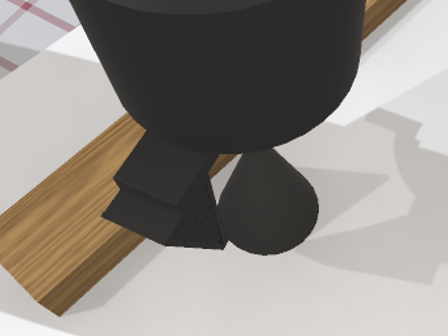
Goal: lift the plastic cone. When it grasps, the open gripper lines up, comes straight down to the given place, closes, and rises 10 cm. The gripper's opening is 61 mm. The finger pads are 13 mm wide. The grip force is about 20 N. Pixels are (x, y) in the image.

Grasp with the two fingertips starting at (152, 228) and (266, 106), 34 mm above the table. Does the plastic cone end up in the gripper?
No.
